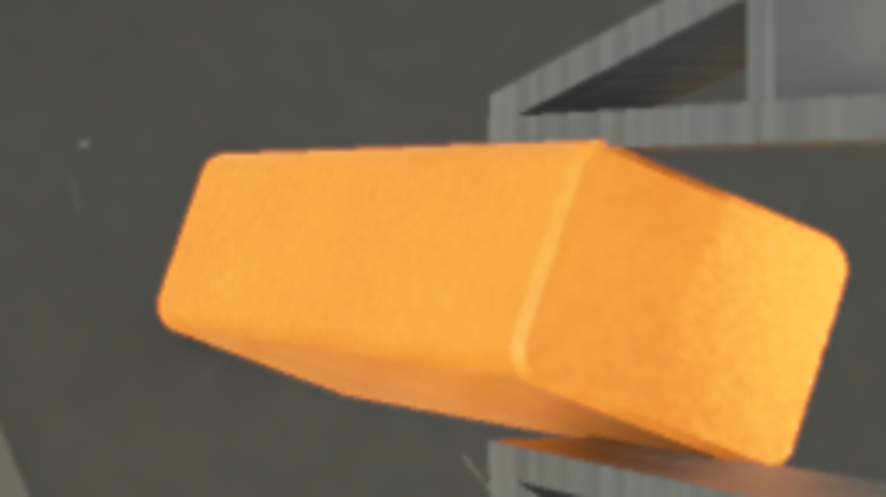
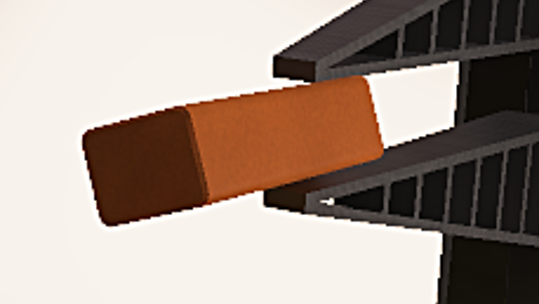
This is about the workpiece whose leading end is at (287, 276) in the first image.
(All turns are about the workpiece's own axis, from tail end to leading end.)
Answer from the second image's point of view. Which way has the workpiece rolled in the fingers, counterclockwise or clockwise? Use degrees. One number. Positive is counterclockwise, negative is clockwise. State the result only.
20

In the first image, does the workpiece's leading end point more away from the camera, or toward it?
away
